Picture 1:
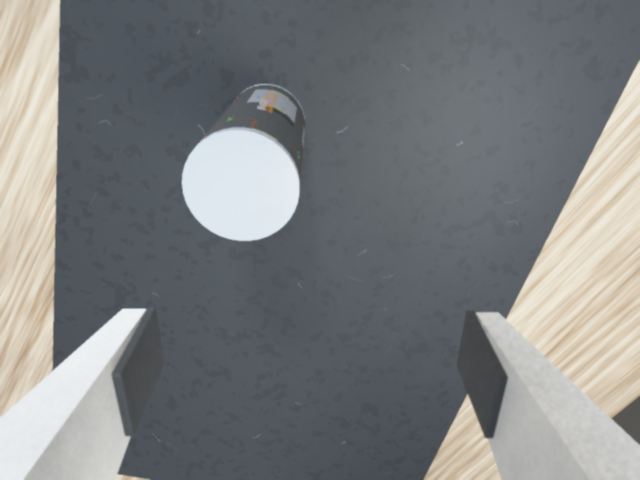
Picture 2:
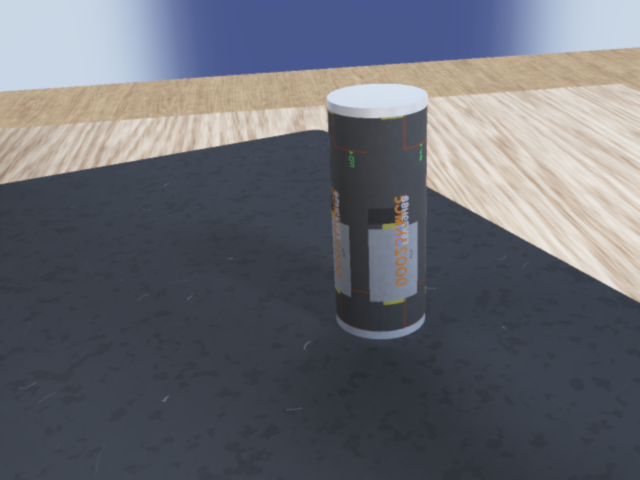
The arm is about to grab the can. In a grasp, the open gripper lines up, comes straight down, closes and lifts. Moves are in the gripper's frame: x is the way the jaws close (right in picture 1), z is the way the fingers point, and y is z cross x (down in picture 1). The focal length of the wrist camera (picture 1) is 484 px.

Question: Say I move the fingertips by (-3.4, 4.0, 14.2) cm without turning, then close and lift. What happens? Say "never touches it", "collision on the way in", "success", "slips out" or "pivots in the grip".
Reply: slips out

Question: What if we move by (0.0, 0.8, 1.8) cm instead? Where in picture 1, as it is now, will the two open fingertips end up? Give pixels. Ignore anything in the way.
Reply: (182, 318) and (439, 321)

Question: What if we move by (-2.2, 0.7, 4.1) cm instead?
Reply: (130, 272) and (354, 274)
